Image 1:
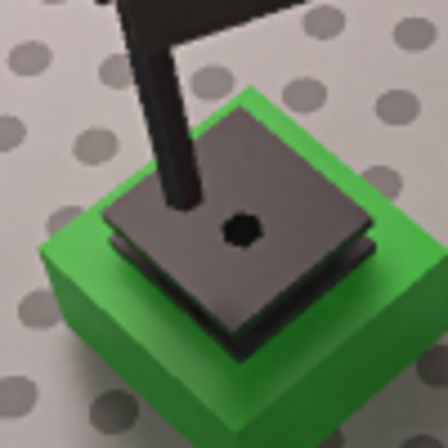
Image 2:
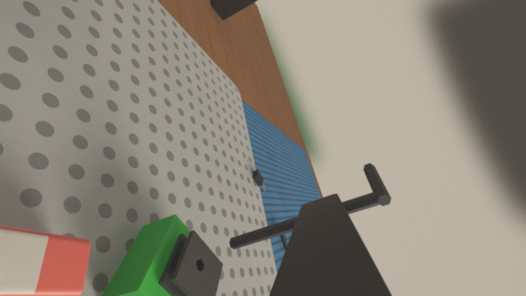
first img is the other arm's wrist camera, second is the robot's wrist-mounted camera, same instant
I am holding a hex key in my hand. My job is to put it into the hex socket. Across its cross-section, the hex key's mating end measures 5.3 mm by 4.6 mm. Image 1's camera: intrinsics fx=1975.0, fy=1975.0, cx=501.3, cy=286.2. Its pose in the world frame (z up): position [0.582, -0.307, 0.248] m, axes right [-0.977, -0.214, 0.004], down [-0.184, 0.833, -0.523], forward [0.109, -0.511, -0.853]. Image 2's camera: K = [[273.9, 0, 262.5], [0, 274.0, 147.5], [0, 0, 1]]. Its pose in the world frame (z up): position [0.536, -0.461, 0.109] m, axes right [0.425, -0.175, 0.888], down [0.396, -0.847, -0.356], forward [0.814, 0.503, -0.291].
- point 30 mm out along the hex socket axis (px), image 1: x=214, y=92
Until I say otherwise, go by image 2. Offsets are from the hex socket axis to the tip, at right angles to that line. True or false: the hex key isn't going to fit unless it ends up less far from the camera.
True
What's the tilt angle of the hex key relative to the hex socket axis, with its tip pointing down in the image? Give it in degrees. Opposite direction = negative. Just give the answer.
1
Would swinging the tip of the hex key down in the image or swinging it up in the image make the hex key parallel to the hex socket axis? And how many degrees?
1° up
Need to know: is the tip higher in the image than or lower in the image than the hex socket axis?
higher
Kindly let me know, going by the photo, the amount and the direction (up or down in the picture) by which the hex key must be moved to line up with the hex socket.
Down, 4.9 mm
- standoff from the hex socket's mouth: 15.0 mm
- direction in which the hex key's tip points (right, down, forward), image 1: [-0.01, 0.51, 0.86]
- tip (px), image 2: x=231, y=243
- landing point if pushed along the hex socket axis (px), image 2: x=204, y=251
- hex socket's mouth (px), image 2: x=200, y=264
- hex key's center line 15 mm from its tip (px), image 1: x=168, y=127
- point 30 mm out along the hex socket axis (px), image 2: x=259, y=248
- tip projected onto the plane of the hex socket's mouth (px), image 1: x=200, y=261
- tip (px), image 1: x=185, y=197
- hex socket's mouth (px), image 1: x=242, y=230
